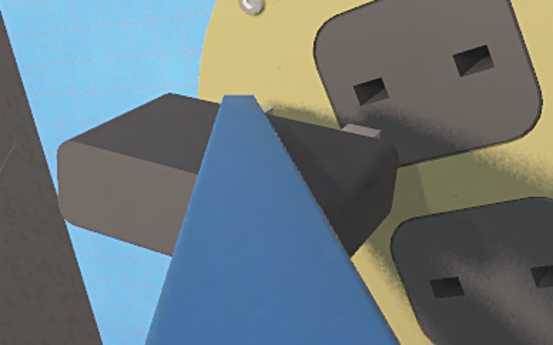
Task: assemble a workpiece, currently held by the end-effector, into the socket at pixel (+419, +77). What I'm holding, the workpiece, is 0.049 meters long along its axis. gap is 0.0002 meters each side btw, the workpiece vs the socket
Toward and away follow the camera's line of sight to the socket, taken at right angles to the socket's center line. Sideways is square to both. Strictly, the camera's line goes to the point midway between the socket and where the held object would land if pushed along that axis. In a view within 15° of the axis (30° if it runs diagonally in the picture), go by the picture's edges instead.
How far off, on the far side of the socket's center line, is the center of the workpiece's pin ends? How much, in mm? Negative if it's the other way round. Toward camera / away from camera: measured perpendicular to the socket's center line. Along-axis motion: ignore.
16.8

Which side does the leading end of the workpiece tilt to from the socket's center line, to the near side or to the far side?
far side

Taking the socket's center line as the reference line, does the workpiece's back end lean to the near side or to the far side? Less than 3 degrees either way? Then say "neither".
near side

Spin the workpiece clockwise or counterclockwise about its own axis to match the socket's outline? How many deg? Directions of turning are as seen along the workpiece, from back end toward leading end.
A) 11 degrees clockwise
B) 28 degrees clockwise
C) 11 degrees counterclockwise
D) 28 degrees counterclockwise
D

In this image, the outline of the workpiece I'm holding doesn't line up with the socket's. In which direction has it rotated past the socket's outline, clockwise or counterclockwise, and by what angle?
Clockwise, 28°.
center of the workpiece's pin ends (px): (310, 124)
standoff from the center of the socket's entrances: 14.3 mm
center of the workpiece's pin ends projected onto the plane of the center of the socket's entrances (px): (343, 100)
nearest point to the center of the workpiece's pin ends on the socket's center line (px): (389, 101)
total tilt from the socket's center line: 7 degrees
